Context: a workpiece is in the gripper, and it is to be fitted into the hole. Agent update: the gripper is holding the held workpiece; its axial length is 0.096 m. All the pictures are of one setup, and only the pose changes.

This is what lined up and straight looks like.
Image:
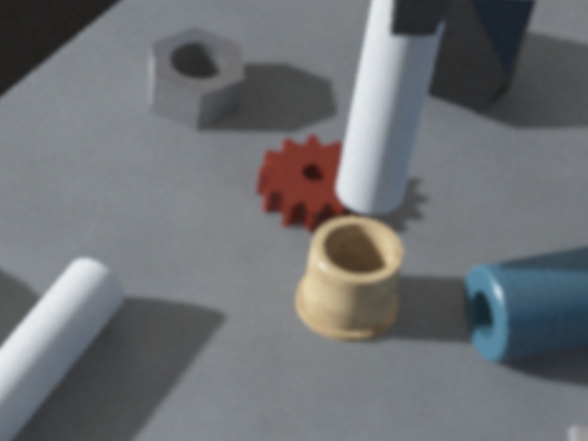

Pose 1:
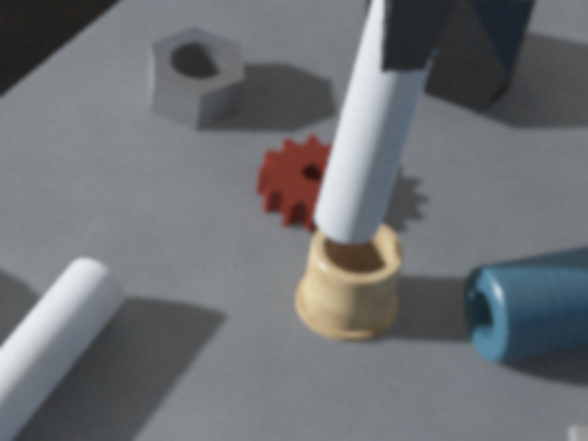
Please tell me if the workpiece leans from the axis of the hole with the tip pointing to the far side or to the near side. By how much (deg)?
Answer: 1° to the near side

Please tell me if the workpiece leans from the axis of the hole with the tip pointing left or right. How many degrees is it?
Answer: 3° left

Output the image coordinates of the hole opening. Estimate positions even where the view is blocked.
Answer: (358, 248)

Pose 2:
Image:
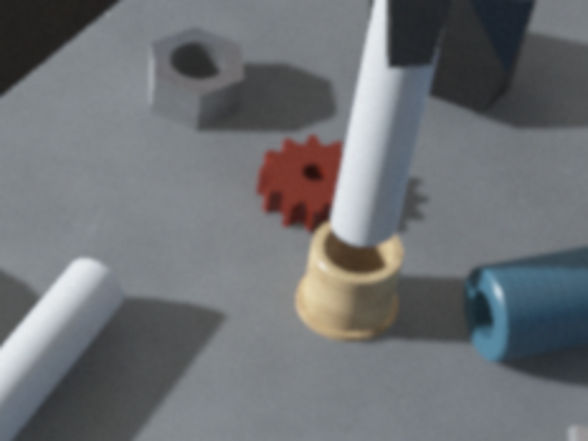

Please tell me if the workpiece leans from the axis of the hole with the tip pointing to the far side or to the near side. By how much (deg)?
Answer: 3° to the near side

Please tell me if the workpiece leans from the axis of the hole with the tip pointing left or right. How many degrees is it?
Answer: 0°

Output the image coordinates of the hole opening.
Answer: (358, 248)

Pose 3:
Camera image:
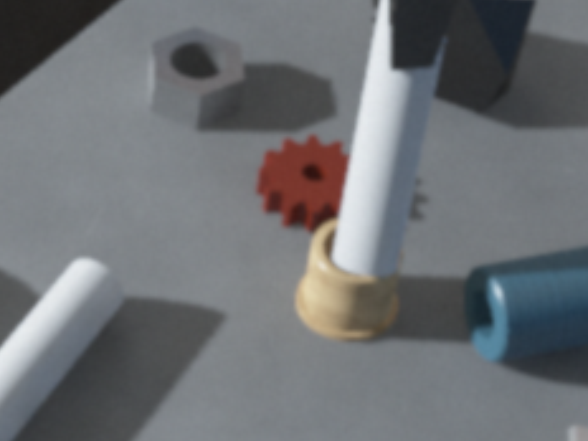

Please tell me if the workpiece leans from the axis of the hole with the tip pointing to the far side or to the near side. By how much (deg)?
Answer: 22° to the near side

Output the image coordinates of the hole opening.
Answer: (358, 248)

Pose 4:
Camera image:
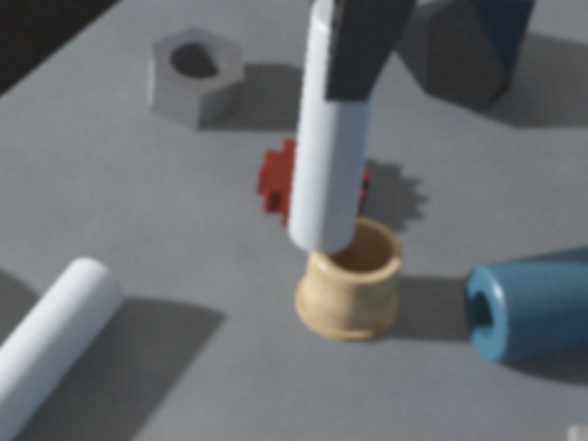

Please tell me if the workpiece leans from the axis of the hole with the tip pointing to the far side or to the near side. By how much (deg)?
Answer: 5° to the far side

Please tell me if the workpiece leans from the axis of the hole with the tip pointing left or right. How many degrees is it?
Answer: 2° right

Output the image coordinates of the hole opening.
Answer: (358, 248)

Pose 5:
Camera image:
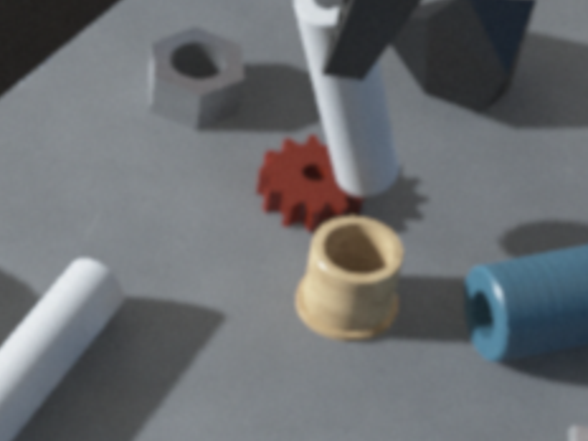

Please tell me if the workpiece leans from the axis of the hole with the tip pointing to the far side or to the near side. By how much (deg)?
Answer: 17° to the far side

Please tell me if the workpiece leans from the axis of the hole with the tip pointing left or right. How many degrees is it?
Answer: 12° right

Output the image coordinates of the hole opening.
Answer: (358, 248)

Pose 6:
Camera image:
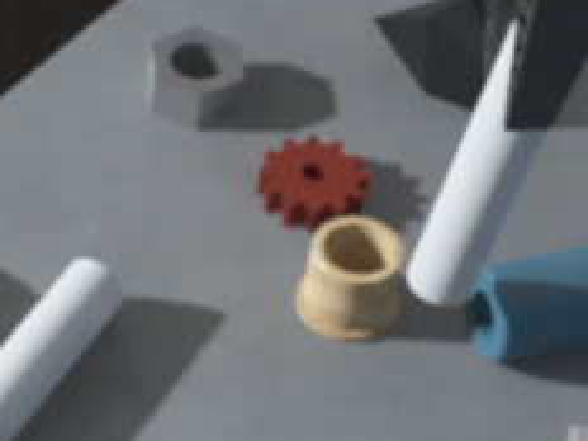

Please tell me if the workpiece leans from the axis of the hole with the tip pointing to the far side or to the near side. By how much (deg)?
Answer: 4° to the near side

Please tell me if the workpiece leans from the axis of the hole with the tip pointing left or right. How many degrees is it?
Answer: 7° left

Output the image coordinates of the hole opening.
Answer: (358, 248)

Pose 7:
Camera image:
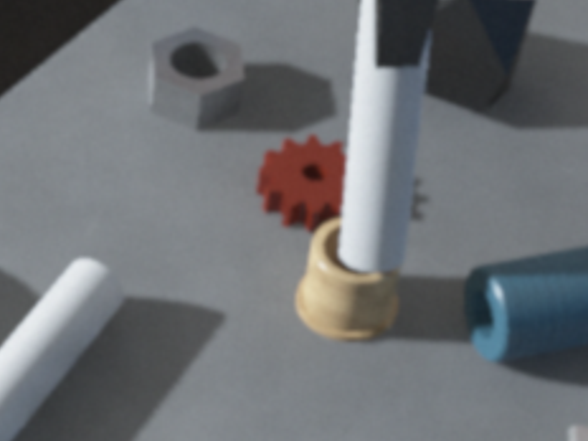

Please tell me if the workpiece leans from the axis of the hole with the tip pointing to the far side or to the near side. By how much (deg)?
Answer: 12° to the near side

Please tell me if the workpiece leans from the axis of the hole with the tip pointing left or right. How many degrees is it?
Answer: 5° right

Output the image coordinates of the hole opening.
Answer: (358, 248)
